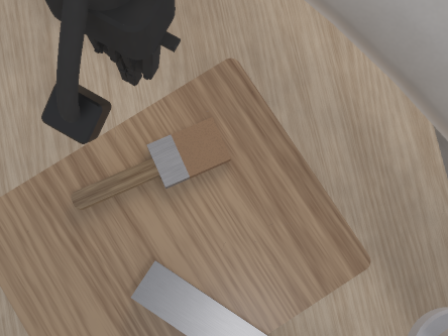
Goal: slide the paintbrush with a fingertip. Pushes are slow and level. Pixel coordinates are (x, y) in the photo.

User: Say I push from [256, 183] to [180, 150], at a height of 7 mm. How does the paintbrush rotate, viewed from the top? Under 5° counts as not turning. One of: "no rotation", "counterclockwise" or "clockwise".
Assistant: counterclockwise
